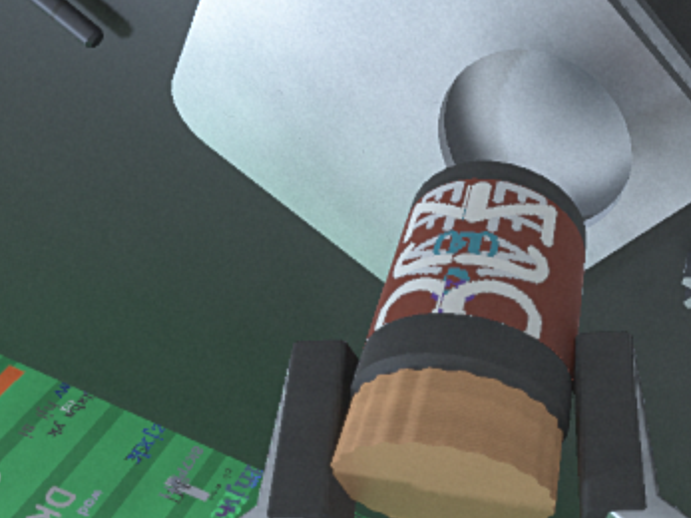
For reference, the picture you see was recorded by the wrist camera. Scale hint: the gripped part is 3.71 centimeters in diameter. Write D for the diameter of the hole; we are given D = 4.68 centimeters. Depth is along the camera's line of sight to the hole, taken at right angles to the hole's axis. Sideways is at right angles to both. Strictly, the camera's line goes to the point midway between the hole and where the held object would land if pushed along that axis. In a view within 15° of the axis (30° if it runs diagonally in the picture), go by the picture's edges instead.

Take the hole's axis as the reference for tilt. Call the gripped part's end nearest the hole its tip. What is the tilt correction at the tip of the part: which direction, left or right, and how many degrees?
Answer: Right, 10°

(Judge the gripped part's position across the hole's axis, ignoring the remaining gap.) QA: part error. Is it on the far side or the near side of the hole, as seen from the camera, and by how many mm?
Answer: Far side, 2.2 mm

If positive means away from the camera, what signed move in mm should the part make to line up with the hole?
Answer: -2.2 mm

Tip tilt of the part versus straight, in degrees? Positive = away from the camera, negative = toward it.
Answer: -2°

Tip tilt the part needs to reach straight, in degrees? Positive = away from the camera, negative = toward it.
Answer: +2°

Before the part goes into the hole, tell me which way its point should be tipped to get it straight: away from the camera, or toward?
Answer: Away
